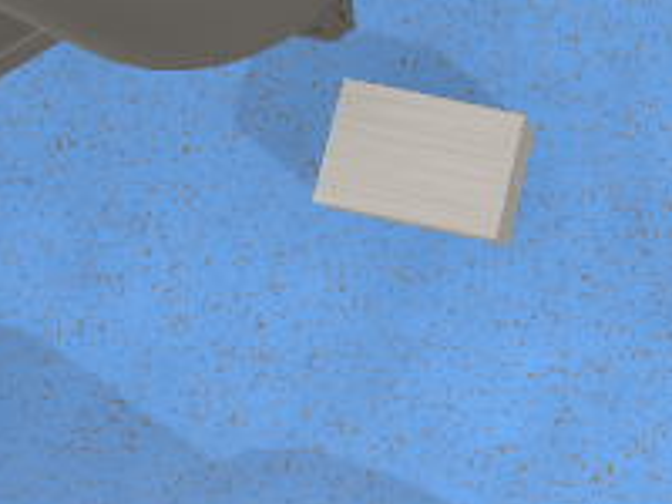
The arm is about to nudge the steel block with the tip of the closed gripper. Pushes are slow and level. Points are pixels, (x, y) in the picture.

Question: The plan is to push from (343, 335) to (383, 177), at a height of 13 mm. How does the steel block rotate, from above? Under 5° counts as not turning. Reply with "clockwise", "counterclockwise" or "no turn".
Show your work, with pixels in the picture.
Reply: In the picture, it goes mostly up.
The center of mass is at (428, 164).
The push's line passes left of the center of mass.
Pushing up, left of the center of mass, turns it clockwise.
Answer: clockwise
